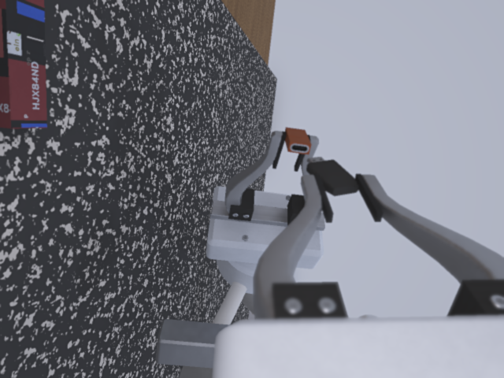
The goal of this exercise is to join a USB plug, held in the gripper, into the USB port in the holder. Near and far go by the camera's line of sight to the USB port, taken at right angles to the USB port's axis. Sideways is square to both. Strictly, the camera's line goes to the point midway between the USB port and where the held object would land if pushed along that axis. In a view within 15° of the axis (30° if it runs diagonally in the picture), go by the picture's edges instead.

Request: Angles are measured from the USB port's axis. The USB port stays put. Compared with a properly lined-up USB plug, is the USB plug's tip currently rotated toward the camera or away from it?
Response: The tip is rotated 7° toward the camera.
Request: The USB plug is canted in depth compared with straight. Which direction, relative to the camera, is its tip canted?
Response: Toward the camera
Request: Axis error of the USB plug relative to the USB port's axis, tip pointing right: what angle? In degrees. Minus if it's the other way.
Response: -13
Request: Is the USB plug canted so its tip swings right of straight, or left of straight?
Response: Left
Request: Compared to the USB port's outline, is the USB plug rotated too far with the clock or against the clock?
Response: against
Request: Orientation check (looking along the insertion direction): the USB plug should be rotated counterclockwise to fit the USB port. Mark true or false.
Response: False
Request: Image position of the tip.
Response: [314, 159]
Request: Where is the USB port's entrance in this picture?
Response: [299, 148]
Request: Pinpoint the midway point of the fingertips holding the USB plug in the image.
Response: [336, 177]
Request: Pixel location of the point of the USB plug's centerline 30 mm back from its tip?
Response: [344, 188]
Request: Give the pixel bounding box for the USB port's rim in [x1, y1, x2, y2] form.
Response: [291, 145, 307, 151]
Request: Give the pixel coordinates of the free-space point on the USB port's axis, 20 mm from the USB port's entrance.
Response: [305, 164]
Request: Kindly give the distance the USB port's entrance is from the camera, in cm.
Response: 19.2 cm
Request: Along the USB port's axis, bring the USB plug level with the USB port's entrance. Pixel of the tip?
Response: [308, 146]
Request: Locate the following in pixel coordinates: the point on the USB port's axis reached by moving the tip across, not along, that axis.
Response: [304, 161]
